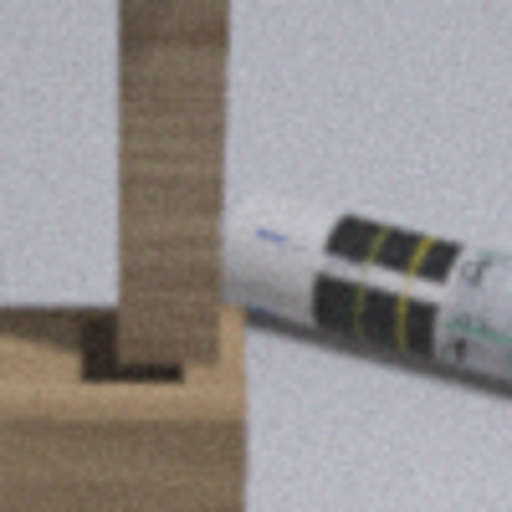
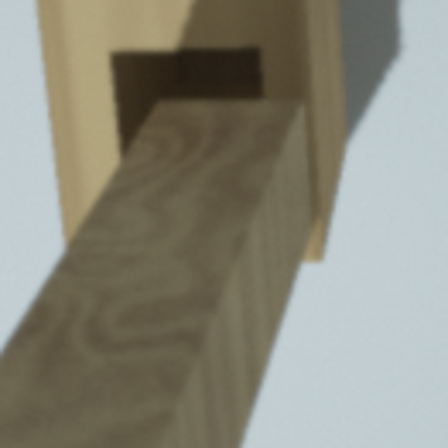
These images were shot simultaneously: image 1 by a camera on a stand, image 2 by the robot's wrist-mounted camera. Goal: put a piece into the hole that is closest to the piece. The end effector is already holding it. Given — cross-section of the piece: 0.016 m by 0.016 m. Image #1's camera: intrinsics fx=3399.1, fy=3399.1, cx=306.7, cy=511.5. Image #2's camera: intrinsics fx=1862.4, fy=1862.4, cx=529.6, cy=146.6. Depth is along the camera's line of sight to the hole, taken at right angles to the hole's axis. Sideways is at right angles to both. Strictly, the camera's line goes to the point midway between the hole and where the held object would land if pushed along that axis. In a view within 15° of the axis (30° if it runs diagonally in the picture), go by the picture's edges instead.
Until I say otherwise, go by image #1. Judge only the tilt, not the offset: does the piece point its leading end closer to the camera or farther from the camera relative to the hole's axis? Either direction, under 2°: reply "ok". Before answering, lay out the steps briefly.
If it were straight, the piece would be seen about 54° from end-on
It's seen about 51° from end-on
Its rear end leans 54 - 51 = 3° closer to the camera, so its leading end points farther from the camera
Answer: farther
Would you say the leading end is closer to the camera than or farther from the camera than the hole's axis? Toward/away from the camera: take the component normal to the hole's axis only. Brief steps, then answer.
Image #1: leading end at (167, 332), hole at (131, 351)
Image #2: leading end at (236, 168), hole at (190, 120)
Let g be the gap along the axis, d the offset away from image #1's camera, and s the offset to the right in image #1
s ≈ 5.6 mm
In image #1 it looks 3.2 mm out along the axis: 0.8 g + 0.6 d = 3.2
In image #2 it looks 6.7 mm across the axis (right is positive): 0.89 d + 0.45 s = 6.7
Solving: g = 0.5 mm, d = 4.7 mm
Answer: farther
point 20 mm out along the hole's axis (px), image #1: (132, 247)
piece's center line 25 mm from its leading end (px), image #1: (169, 205)
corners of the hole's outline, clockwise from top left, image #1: (79, 320), (183, 320), (185, 384), (78, 383)
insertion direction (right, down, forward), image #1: [-0.04, 0.77, 0.63]
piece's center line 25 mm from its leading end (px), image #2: (194, 257)
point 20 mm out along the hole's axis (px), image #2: (161, 185)
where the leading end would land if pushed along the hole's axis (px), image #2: (236, 167)
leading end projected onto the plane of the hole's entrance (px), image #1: (167, 334)
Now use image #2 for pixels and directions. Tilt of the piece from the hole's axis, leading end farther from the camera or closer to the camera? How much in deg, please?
1° closer
